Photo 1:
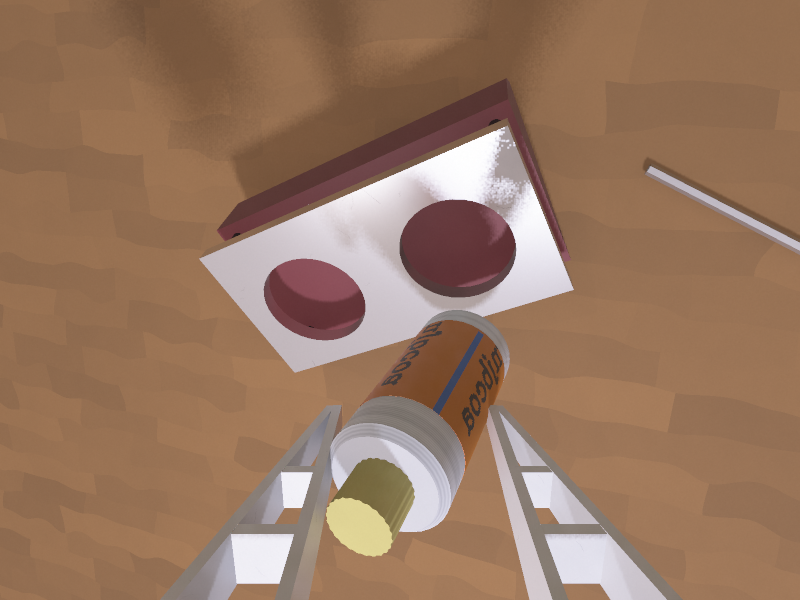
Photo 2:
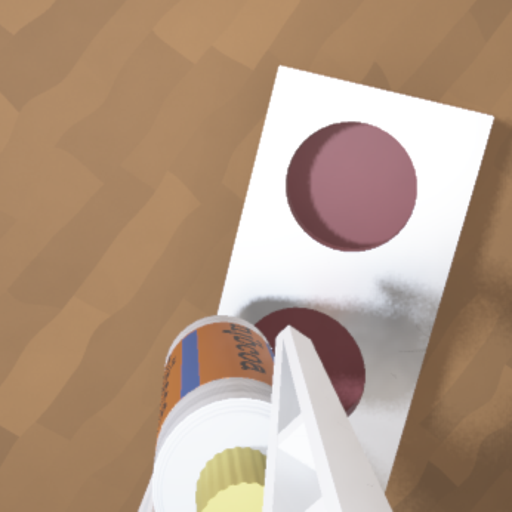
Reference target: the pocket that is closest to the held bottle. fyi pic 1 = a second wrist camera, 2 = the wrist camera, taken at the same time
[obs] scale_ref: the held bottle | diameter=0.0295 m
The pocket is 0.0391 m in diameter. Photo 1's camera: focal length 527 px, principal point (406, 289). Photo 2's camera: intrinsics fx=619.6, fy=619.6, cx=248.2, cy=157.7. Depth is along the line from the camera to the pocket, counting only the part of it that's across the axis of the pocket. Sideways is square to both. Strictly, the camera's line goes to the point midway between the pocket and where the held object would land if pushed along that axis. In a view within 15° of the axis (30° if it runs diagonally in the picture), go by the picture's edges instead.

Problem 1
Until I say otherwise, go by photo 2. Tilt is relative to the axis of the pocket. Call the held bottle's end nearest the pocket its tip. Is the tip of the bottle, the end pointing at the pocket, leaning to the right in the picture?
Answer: No
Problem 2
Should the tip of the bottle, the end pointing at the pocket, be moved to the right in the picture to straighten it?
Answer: Yes
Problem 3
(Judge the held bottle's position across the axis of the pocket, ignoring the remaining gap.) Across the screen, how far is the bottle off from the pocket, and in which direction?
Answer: 20.2 mm to the left
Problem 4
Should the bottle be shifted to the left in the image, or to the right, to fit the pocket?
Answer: It should be shifted to the right.
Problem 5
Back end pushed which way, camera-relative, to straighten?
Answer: Away from the camera.
